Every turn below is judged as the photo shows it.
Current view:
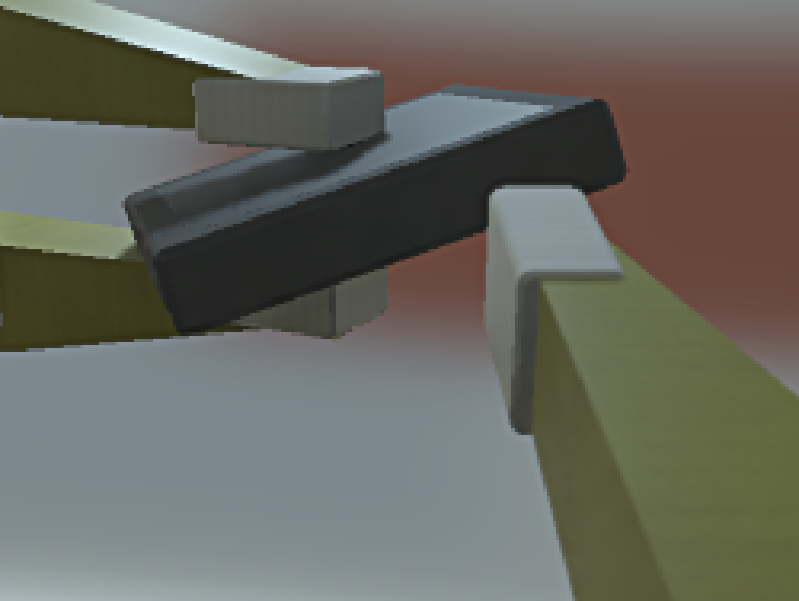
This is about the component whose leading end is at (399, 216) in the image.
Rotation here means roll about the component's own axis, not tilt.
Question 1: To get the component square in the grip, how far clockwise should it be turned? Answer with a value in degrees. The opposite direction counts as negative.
15.3
